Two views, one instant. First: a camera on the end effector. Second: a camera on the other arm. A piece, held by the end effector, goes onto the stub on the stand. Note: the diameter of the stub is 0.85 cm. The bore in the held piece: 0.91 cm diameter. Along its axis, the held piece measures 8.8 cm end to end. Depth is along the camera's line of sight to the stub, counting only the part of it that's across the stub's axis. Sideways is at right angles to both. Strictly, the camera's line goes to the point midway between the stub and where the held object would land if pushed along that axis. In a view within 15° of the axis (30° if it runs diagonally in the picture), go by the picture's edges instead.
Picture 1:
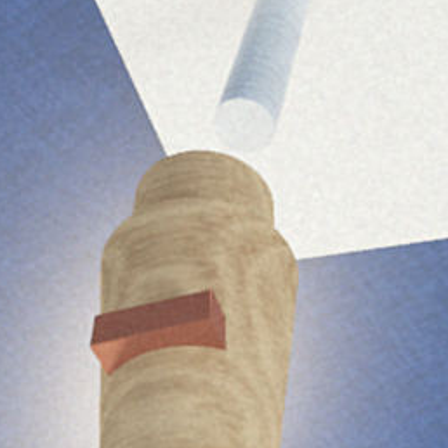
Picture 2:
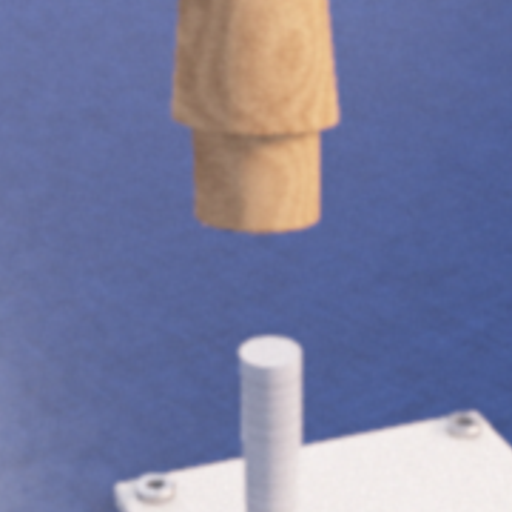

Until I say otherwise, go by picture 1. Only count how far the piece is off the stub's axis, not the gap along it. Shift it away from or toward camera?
Away
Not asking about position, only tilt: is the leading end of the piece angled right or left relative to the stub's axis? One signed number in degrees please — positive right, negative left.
-9
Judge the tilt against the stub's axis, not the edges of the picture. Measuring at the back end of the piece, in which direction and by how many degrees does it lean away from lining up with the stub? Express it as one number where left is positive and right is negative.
-9°
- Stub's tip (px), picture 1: (244, 126)
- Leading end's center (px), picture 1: (205, 205)
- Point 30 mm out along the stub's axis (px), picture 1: (200, 267)
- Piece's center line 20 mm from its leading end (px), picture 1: (198, 320)
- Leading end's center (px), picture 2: (257, 217)
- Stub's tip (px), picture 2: (270, 351)
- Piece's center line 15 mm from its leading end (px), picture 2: (255, 100)
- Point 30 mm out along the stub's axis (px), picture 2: (268, 146)
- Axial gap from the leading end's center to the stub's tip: 2.07 cm
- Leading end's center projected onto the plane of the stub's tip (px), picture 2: (259, 355)
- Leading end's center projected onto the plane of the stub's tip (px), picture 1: (235, 115)
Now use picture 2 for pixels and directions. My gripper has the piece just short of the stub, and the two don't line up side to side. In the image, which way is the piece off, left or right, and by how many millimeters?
Left, 1.6 mm
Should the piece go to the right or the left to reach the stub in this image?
The right
